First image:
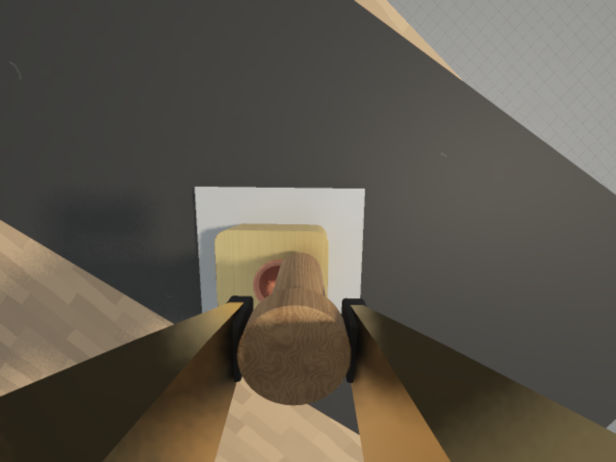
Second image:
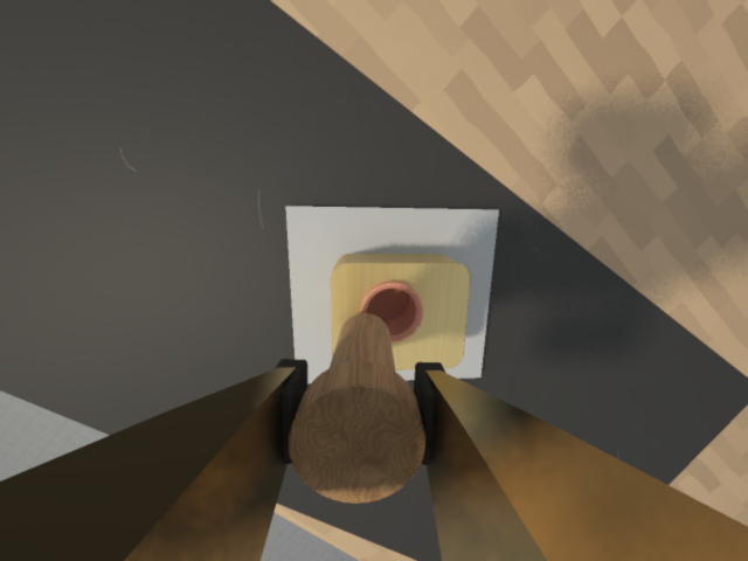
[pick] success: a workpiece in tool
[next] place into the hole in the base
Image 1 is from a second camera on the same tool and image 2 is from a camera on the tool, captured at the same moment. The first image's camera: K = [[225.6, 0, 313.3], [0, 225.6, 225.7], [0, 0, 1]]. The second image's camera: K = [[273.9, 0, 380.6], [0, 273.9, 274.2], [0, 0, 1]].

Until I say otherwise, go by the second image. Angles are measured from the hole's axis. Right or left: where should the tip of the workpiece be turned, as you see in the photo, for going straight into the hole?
left
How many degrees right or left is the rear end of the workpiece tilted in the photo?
2° left.
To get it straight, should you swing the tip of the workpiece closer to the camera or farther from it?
closer
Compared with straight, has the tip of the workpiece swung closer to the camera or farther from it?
farther
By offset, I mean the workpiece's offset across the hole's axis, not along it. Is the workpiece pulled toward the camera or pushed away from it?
pushed
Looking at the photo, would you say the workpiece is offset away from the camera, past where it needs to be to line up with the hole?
Yes
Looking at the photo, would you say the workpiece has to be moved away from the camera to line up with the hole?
No
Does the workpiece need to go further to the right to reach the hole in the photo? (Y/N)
Y
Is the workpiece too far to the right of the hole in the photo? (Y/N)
N
